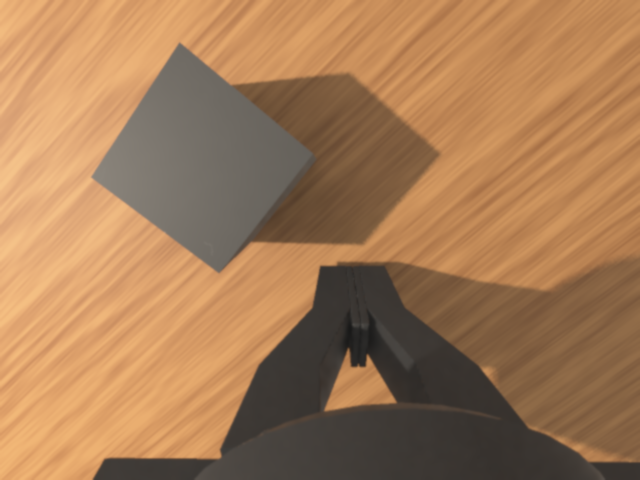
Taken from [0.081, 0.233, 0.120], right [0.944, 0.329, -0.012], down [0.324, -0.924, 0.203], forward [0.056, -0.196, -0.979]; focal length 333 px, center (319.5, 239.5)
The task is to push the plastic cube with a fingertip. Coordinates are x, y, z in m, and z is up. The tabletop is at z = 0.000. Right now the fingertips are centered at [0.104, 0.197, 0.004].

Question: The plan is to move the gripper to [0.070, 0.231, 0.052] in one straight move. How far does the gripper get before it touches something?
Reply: About 0.038 m

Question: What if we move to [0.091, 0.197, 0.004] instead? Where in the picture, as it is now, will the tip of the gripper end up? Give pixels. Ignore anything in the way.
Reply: [317, 273]

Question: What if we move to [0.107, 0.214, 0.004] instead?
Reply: [374, 244]

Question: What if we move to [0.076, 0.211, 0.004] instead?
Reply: [291, 224]

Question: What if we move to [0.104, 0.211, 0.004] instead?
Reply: [365, 249]
